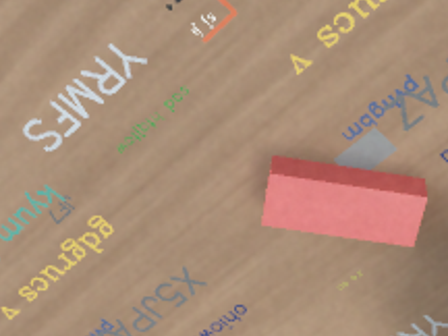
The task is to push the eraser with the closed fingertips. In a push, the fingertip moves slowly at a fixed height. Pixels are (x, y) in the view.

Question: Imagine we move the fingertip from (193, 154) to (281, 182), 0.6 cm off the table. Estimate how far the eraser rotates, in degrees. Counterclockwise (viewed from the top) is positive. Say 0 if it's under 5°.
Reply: 0
